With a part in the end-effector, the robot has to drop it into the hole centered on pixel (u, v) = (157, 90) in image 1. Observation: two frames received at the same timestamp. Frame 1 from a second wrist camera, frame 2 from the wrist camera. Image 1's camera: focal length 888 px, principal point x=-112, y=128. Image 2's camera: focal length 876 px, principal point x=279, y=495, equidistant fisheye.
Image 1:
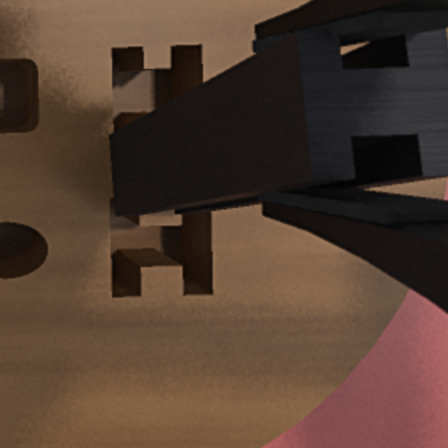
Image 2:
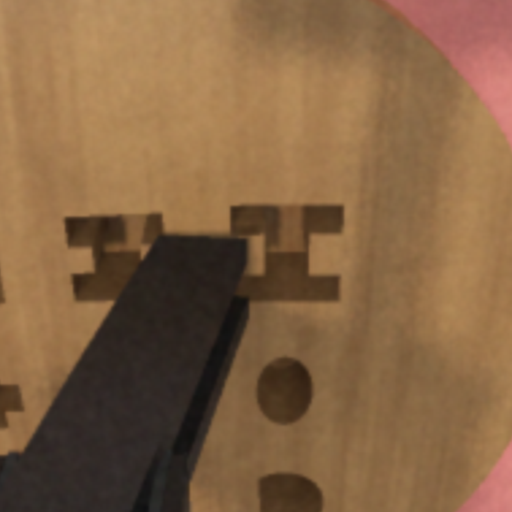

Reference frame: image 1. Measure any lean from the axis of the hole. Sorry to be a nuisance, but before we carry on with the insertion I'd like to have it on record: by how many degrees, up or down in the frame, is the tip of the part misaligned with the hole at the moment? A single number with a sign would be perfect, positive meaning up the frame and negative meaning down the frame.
-11°

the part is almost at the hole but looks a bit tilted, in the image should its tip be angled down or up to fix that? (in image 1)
its tip should be angled up.

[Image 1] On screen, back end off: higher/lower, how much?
Higher, 11°

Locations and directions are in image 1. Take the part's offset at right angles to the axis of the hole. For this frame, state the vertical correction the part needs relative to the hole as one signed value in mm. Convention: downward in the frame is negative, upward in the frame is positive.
+19.5 mm

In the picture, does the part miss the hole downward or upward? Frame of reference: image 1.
It misses downward in the picture.
